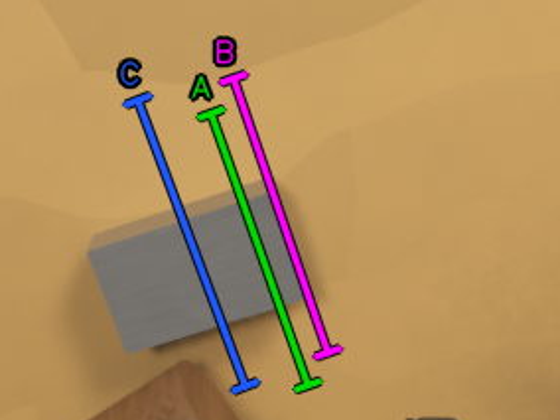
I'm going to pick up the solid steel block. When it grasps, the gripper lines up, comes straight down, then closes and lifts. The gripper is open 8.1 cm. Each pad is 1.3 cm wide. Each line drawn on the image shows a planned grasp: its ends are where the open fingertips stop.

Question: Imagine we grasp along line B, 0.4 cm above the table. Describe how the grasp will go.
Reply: It's held firmly, and lifts cleanly.
